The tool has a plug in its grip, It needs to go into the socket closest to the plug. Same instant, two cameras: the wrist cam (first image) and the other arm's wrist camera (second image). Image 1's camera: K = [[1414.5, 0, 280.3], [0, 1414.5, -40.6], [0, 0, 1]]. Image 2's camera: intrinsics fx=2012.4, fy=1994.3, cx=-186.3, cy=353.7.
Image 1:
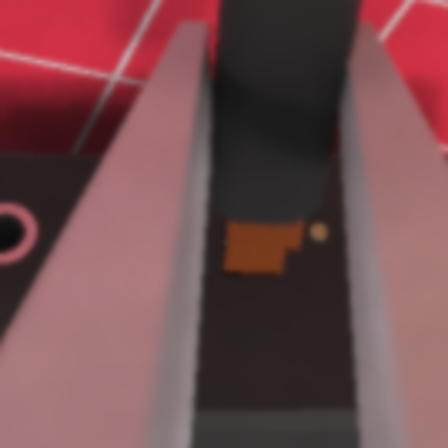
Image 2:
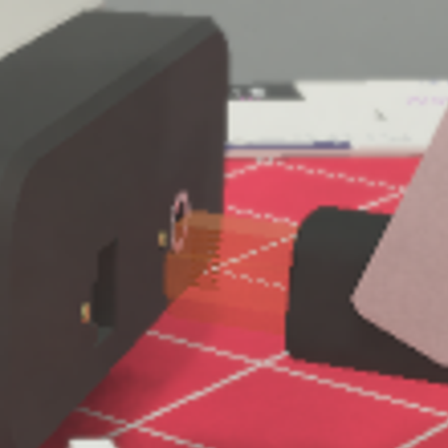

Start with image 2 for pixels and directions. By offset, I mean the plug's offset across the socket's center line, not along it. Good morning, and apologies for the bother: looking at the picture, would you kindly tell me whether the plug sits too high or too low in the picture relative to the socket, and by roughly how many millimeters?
Too high, by 4.4 mm
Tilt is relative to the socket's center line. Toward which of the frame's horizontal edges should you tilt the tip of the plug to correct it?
Toward the bottom edge
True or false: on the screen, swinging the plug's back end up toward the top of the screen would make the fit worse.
False
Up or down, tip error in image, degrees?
Up 2°
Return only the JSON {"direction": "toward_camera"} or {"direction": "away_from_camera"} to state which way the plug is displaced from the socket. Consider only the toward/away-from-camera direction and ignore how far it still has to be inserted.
{"direction": "toward_camera"}
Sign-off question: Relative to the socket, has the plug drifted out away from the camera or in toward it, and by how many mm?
In toward the camera, 1.5 mm
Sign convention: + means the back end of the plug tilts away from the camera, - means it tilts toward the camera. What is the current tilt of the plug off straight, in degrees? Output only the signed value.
-2
